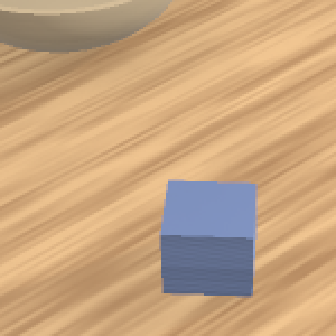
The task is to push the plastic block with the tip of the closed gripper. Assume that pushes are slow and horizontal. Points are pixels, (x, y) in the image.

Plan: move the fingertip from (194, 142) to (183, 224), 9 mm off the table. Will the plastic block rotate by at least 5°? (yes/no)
yes
